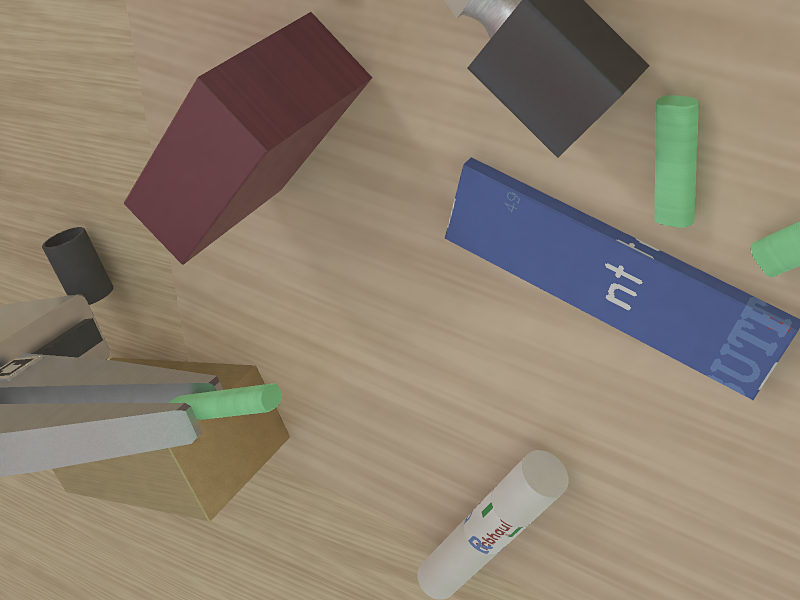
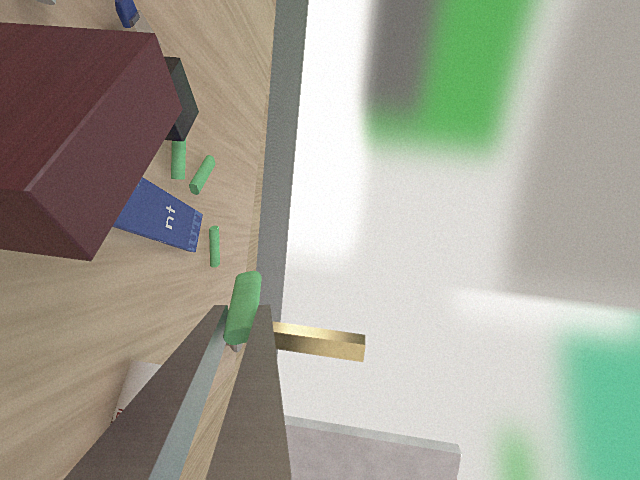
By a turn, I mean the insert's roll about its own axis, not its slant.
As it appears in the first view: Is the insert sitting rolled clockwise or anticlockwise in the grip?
clockwise

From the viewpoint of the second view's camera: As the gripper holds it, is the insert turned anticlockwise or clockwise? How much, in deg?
11 degrees anticlockwise

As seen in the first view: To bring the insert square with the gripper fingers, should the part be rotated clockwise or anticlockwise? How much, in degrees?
11 degrees anticlockwise

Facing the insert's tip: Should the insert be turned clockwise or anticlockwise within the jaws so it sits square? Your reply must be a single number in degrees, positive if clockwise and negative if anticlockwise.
-11
